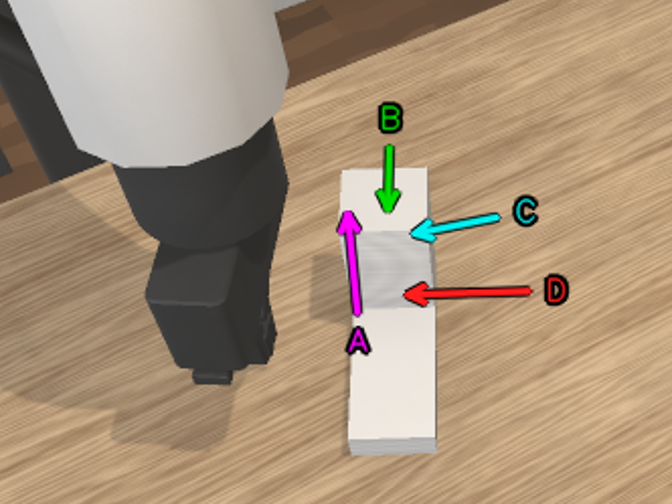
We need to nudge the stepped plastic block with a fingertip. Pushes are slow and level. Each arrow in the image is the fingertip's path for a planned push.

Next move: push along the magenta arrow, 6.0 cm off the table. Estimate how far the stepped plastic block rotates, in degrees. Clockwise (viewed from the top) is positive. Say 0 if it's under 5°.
22
